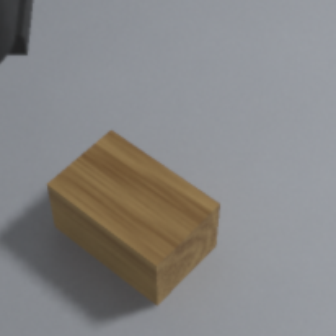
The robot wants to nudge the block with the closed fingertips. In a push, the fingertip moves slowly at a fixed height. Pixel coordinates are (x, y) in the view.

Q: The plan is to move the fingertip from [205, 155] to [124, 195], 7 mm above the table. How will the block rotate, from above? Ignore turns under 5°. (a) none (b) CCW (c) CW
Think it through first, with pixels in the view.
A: In the view, it goes mostly left.
The center of mass is at [133, 215]. Projected to the push's height, it's at [134, 227].
The push's line passes above the center of mass.
Pushing left, above the center of mass, turns it counterclockwise.
Answer: b
